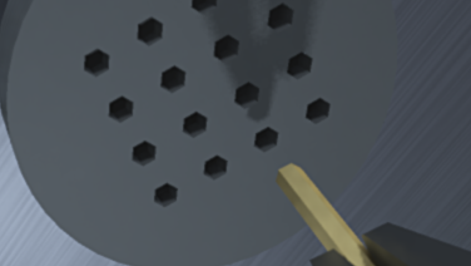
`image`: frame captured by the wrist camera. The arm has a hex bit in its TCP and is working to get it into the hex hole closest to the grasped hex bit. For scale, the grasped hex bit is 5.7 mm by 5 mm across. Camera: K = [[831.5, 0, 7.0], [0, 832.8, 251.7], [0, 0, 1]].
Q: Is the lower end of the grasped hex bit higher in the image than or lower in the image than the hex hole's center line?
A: lower
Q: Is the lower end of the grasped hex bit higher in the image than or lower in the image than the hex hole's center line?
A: lower
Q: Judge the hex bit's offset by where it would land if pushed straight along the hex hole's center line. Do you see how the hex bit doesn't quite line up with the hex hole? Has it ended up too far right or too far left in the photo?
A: It's ended up too far left.
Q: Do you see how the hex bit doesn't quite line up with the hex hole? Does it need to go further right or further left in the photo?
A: It needs to go further right.
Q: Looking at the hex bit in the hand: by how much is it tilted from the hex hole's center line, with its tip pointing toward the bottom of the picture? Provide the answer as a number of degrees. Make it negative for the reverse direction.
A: -10.8
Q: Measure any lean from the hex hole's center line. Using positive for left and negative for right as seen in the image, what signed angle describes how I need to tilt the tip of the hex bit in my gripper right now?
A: -2.9°
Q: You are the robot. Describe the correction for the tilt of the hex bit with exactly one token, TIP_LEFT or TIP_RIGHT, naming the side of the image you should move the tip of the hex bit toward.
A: TIP_RIGHT
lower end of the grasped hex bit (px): (287, 174)
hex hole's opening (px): (266, 139)
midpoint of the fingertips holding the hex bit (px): (354, 259)
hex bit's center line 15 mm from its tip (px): (319, 214)
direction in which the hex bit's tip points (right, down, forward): [-0.15, -0.60, 0.78]
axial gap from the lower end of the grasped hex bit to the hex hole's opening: 17.9 mm
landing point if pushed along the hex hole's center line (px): (256, 145)
